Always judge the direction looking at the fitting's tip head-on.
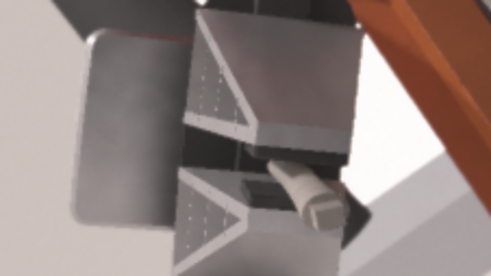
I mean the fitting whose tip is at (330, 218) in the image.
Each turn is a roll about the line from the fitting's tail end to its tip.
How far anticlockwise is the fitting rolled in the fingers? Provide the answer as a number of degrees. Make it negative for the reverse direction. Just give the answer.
17
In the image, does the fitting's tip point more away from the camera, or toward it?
toward
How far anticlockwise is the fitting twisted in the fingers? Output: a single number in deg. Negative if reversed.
17
